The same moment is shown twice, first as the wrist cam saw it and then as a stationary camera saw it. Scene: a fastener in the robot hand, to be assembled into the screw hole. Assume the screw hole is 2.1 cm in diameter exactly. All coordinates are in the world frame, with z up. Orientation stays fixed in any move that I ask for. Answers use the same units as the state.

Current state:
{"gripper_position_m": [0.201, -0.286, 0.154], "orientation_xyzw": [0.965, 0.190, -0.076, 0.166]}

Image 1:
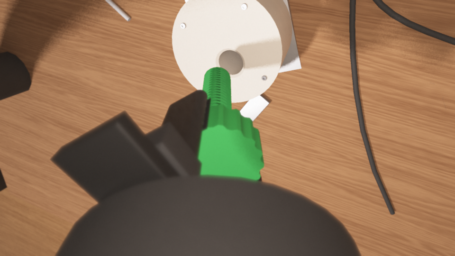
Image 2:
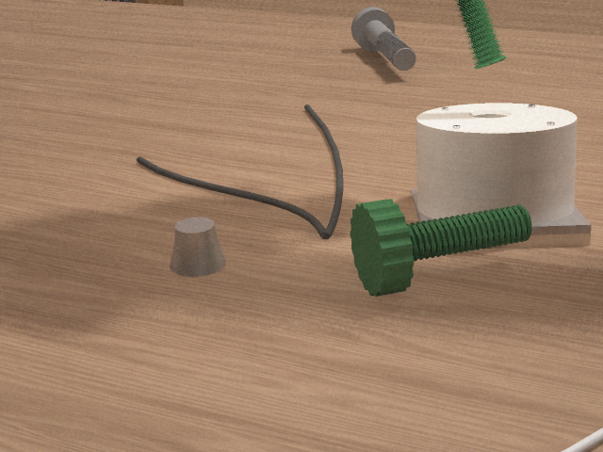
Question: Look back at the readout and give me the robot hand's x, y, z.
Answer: [0.201, -0.286, 0.154]

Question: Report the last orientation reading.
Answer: [0.965, 0.190, -0.076, 0.166]

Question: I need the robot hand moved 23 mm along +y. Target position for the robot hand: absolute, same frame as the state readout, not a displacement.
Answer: [0.201, -0.263, 0.154]
